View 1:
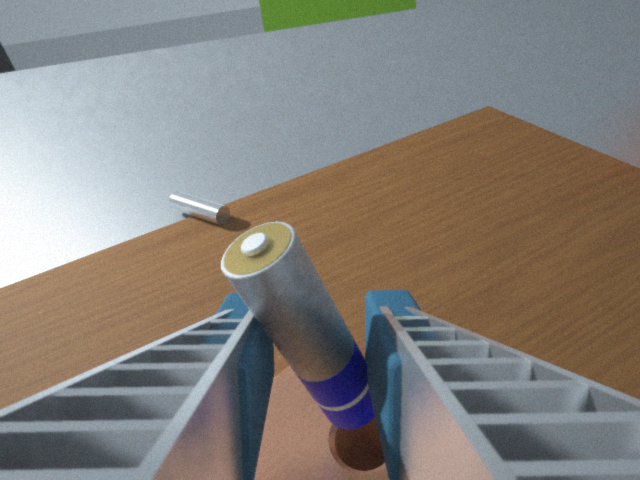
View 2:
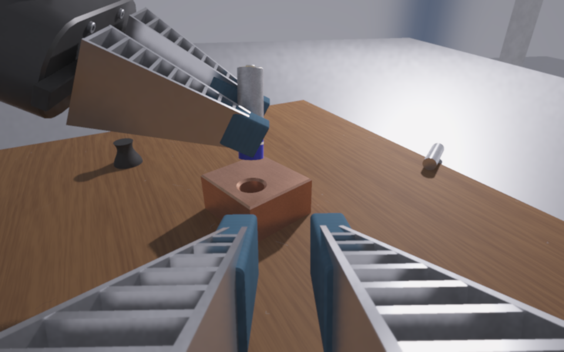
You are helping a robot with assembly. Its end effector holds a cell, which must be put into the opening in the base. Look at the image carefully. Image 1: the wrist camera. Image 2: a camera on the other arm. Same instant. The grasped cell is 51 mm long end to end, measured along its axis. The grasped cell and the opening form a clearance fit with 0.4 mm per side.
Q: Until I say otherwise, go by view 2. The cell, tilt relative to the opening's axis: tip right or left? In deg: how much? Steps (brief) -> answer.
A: Tip at [250, 158]
50 mm back along its center line: [250, 67]
If it were straight, that would be at [245, 69]
The difference has a component of 4.9 px right
At about 1.92 px/mm, that's 4.9 / 1.92 = 2.6 mm
Its upper end leans asin(2.6 / 50) = 3° that way, so its tip points left
So: 3° left
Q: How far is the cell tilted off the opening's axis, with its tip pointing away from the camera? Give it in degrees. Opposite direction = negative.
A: -15
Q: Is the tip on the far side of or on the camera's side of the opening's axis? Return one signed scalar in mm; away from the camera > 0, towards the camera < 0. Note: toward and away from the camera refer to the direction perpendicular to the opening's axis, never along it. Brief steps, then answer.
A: View 2: tip at [250, 158], opening at [251, 185]
View 1: tip at [353, 401], opening at [363, 438]
Let g be the gap along the axis, d the offset away from view 2's camera, and s the offset to the right in view 2
s ≈ 0.5 mm
In view 2 it looks 15.3 mm out along the axis: 0.87 g + 0.5 d = 15.3
In view 1 it looks -1.3 mm across the axis (right is positive): -1.0 d - 0.07 s = -1.3
Solving: g = 16.9 mm, d = 1.3 mm
So: +1.3
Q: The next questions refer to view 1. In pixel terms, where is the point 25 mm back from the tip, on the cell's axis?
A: [312, 336]
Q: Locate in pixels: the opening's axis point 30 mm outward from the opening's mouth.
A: [355, 369]
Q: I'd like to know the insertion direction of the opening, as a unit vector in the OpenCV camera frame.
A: [0.11, 0.77, 0.63]
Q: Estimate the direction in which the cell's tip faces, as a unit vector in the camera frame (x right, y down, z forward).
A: [0.38, 0.73, 0.57]
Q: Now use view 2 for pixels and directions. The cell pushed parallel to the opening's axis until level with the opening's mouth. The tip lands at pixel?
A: [252, 183]
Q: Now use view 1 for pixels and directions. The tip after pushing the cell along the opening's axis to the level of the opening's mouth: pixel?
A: [357, 437]
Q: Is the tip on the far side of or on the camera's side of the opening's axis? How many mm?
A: 0.4 mm to the far side
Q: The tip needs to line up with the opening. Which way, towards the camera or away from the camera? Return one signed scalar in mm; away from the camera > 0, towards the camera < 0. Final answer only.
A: -0.4
